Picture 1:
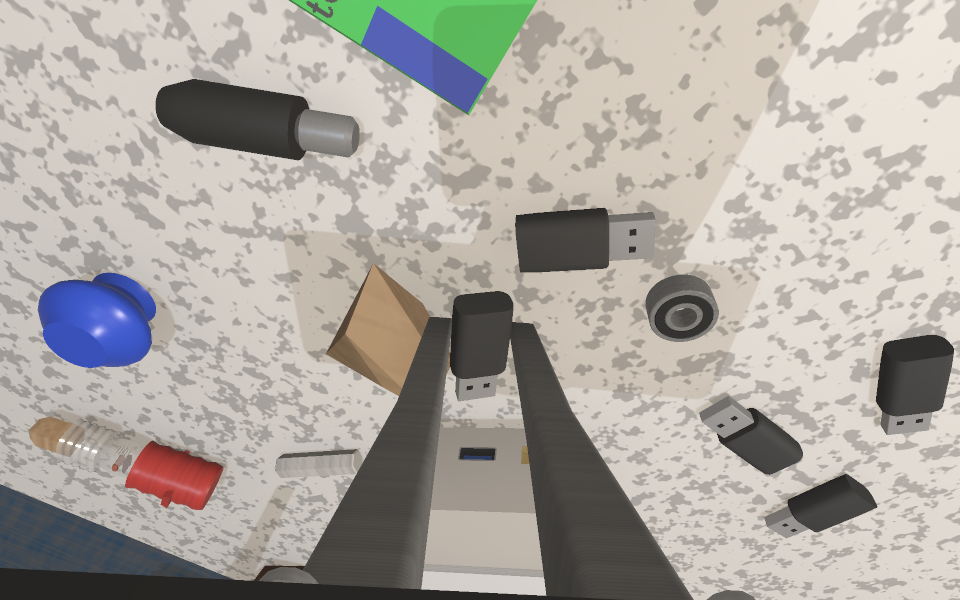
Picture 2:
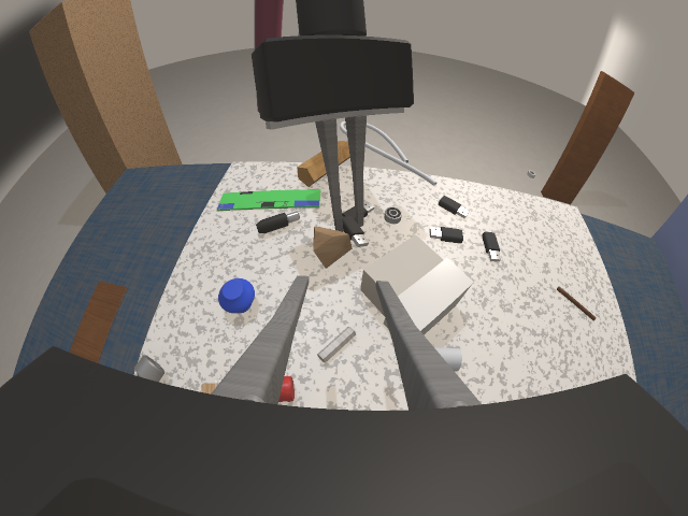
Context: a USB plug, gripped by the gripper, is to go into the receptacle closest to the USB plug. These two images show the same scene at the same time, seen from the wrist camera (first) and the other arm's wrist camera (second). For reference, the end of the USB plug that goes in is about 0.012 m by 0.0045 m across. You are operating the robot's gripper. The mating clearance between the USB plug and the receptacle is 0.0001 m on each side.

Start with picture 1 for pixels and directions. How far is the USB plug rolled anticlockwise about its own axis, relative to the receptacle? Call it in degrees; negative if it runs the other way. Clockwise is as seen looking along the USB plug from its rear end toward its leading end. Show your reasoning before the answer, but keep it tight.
Across its leading end, its midline runs from [456, 396] to [493, 391]
Matched to the receptacle, that would run from [456, 391] to [494, 396]
So it's rolled about 20° anticlockwise
Answer: 20

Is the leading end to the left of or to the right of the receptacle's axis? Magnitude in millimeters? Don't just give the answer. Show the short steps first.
Leading end at [475, 394], receptacle at [477, 453]
Gap along the axis ≈ 30.5 mm
Pushed straight in, it lands at [484, 455]
Its miss has a component of 7.1 px to the right
Scale that way ≈ 2.88 px/mm
Offset = 7.1 / 2.88 = 2.5 mm
Answer: 2.5 mm right

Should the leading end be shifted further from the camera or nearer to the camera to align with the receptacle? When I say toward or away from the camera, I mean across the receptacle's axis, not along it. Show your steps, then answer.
Picture 1: leading end at [475, 394], receptacle at [477, 453]
Picture 2: leading end at [363, 245], receptacle at [383, 268]
Let g be the gap along the axis, d the offset away from picture 1's camera, and s the offset to the right in picture 1
s ≈ 2.5 mm
In picture 1 it looks 17.9 mm out along the axis: 0.61 g + 0.79 d - 0.01 s = 17.9
In picture 2 it looks 28.4 mm out along the axis: 0.94 g - 0.25 d - 0.23 s = 28.4
Solving: g = 30.6 mm, d = -0.9 mm
Answer: Further

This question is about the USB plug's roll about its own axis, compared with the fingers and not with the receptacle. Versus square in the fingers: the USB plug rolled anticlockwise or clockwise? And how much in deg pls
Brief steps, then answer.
Across its leading end, its midline runs from [456, 396] to [493, 391]
Square in the fingers, that would run from [456, 392] to [494, 395]
So it's rolled about 15° anticlockwise
Answer: 15° anticlockwise

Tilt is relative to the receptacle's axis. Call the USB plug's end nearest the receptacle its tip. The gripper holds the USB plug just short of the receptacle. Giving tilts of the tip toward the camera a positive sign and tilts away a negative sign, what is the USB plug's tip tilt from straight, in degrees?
-2°

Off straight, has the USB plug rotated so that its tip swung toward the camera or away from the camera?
Away from the camera
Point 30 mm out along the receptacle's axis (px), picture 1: [467, 394]
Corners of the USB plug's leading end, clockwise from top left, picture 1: [454, 391], [491, 386], [495, 396], [458, 402]
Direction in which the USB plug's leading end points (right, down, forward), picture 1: [-0.07, 0.79, 0.61]
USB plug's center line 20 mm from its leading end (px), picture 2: [353, 230]
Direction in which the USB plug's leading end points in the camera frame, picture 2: [0.46, 0.74, -0.49]
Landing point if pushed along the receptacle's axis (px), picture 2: [385, 266]
